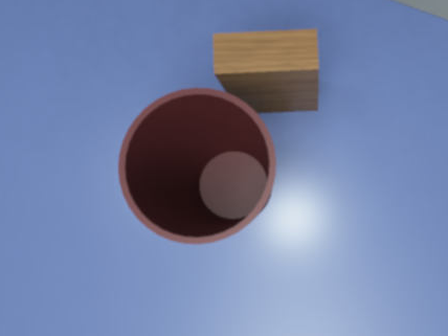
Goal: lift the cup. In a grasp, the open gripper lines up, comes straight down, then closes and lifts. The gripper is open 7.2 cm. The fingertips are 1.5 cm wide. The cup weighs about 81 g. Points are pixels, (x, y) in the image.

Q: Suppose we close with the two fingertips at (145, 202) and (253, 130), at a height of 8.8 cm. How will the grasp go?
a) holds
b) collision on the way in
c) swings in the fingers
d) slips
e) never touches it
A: b
